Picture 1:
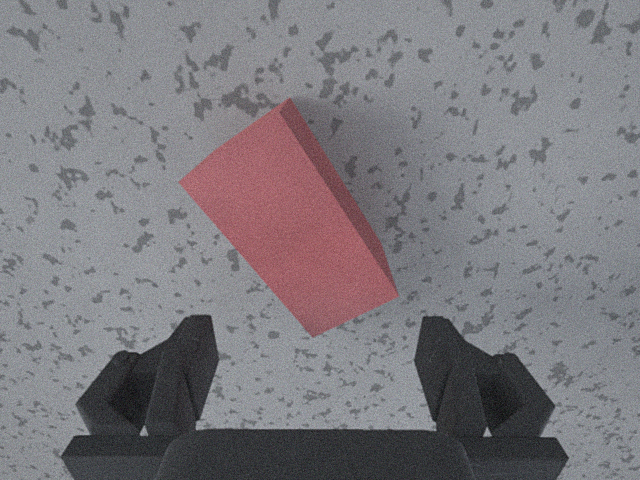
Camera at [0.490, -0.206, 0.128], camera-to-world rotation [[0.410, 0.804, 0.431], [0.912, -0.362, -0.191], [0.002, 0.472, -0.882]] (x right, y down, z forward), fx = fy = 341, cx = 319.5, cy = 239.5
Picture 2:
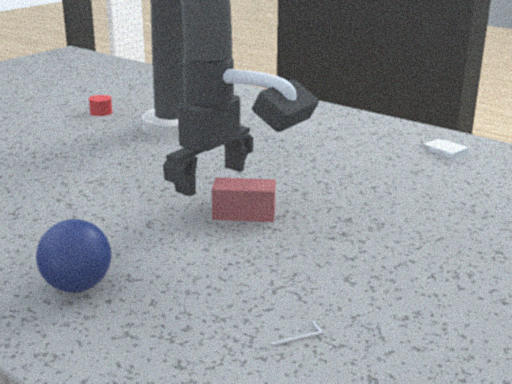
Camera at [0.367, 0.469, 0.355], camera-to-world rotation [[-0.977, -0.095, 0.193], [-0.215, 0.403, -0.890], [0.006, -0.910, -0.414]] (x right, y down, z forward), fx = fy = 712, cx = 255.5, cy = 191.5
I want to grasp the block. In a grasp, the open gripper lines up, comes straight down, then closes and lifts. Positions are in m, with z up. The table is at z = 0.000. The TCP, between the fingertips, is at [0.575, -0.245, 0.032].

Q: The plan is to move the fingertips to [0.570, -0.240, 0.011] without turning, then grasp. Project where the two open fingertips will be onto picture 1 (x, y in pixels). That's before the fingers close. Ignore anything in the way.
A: [235, 290] and [415, 291]

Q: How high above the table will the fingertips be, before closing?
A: 0.011 m

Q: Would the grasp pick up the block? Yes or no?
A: No
